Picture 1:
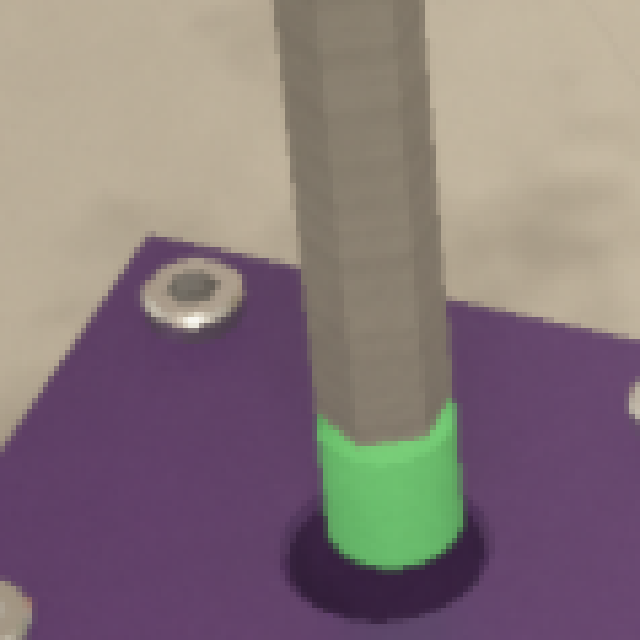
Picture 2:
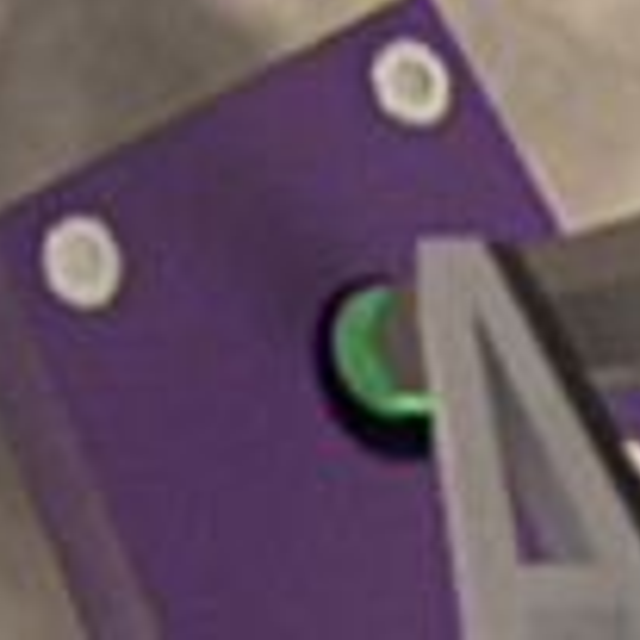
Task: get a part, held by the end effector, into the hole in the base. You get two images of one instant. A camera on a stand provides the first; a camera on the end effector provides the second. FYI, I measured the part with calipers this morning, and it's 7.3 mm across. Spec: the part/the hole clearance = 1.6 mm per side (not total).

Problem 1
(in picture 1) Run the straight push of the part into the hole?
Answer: Yes. It's lined up and straight, so slide it straight in.
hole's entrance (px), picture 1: (385, 546)
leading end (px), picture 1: (396, 532)
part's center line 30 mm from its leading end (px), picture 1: (357, 100)
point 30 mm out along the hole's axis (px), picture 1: (345, 114)
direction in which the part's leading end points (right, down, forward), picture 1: [-0.01, 0.75, 0.66]
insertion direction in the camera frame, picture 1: [-0.01, 0.75, 0.66]
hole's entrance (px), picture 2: (387, 368)
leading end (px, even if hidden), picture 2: (382, 351)
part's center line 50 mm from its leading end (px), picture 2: (593, 309)
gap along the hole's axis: 0 mm
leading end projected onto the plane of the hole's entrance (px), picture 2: (382, 351)
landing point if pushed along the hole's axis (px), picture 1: (396, 534)
